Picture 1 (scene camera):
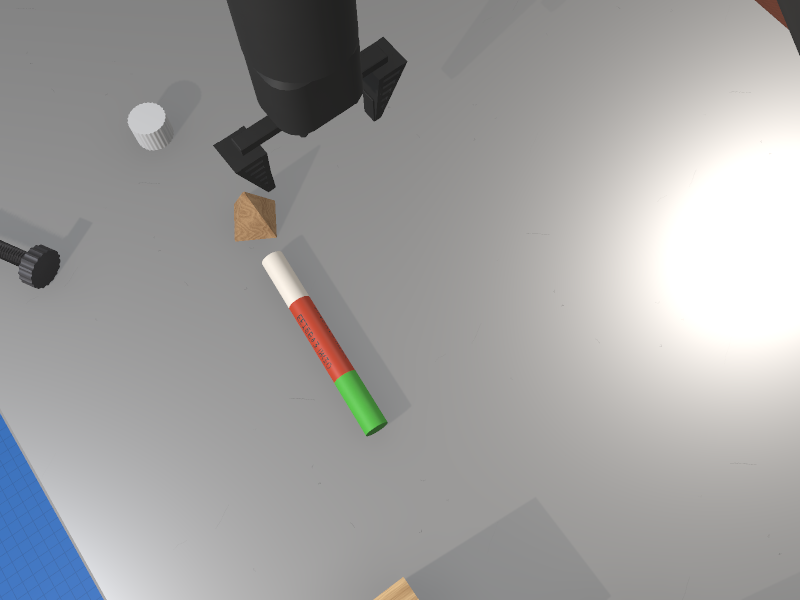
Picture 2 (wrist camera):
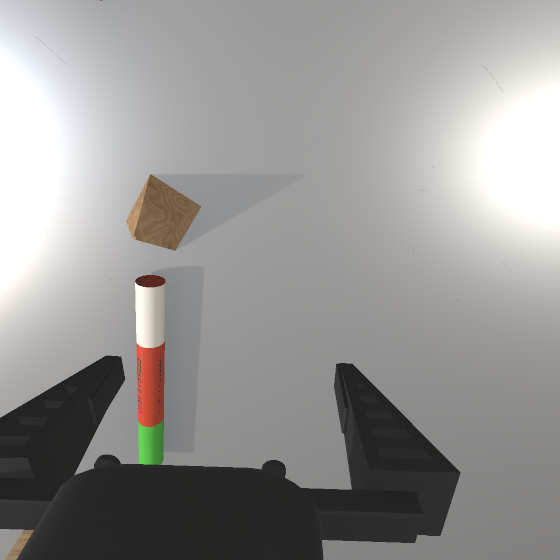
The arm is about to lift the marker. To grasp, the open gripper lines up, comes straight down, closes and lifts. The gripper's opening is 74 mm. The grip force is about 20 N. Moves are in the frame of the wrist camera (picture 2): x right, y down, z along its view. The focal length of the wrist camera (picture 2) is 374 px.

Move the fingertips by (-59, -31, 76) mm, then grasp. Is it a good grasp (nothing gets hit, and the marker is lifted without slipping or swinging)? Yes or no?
Yes

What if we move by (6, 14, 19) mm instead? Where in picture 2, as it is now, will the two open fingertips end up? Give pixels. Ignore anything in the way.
(158, 390) and (342, 396)

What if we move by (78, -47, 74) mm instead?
(322, 249) and (457, 253)
